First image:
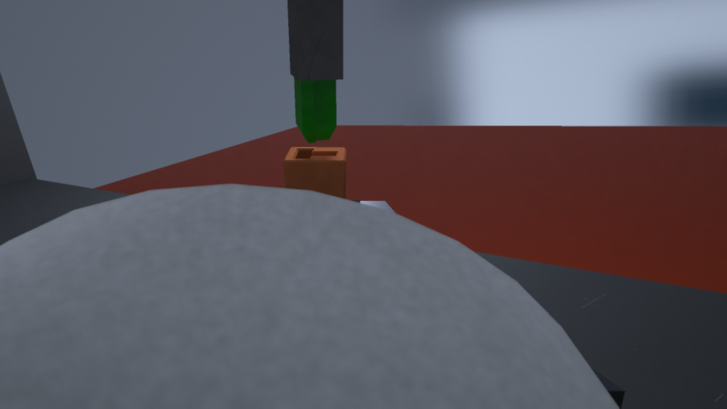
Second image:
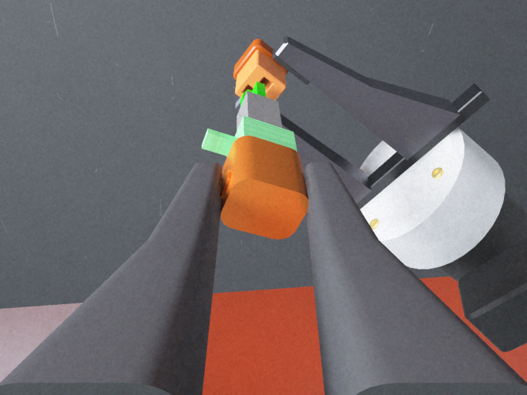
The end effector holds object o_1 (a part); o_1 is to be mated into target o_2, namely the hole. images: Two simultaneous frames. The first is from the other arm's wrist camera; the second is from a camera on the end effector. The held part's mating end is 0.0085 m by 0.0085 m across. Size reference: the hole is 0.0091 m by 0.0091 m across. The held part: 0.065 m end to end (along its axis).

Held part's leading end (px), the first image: (317, 139)
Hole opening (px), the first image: (316, 153)
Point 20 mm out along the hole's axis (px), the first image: (314, 63)
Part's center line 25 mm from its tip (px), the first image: (314, 26)
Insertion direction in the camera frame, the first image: [-0.01, 0.94, 0.33]
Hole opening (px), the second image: (260, 90)
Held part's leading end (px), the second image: (255, 89)
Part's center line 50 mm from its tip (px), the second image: (262, 173)
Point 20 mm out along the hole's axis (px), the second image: (260, 115)
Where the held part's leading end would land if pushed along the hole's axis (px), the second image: (255, 86)
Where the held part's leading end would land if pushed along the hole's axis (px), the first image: (317, 151)
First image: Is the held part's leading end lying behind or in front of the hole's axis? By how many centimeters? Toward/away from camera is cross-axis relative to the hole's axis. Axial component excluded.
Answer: Behind, 0.2 cm
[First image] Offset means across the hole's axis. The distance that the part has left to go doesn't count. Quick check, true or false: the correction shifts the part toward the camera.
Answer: True
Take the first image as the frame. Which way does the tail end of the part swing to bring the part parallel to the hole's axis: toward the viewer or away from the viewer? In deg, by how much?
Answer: Away, 3°
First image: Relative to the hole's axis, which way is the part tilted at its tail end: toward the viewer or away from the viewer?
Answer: Toward
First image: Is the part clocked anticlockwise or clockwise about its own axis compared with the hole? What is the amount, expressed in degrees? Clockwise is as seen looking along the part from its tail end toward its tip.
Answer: Anticlockwise, 16°
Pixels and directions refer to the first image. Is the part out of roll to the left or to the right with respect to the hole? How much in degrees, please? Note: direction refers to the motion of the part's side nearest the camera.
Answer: Right, 16°
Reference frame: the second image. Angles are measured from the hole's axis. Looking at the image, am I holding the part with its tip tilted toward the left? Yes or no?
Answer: Yes
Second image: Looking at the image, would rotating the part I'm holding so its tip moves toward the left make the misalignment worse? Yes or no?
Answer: Yes
